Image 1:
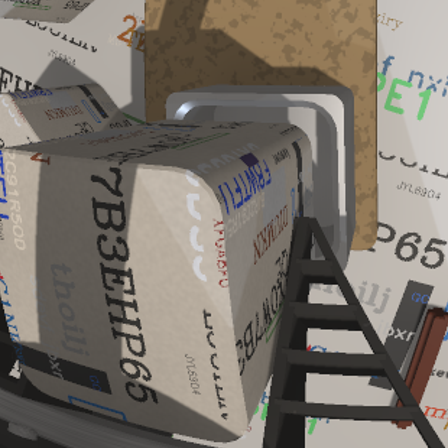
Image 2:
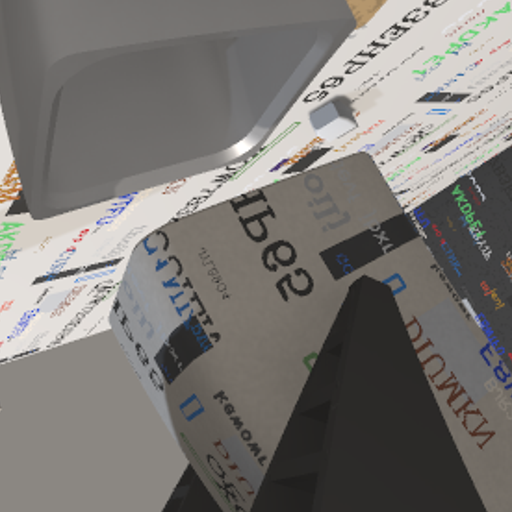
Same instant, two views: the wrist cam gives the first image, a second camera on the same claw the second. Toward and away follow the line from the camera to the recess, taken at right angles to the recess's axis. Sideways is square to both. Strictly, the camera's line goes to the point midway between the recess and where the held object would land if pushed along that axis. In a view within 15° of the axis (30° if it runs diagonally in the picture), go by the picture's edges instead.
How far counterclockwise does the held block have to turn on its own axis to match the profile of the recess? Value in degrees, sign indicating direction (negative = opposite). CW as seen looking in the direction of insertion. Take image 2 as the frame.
0
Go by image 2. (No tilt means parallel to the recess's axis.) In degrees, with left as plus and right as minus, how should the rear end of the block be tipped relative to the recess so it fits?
+3°
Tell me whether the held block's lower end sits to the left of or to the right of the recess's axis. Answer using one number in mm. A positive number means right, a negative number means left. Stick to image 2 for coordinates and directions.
0.3
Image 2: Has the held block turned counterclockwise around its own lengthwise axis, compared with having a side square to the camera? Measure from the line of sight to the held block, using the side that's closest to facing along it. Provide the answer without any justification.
no
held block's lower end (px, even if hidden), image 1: x=228, y=207
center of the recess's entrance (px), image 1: x=253, y=186
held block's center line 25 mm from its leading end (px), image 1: x=185, y=239
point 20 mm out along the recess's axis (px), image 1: x=230, y=207
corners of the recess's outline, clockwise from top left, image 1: x=177, y=105, x=329, y=108, x=334, y=262, x=188, y=252
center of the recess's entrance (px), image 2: x=177, y=124
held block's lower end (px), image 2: x=229, y=240
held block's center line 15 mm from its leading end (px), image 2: x=276, y=323
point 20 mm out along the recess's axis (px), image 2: x=223, y=232
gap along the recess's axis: 21.5 mm
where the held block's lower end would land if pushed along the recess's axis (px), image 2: x=179, y=123
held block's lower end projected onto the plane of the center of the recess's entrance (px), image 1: x=253, y=184
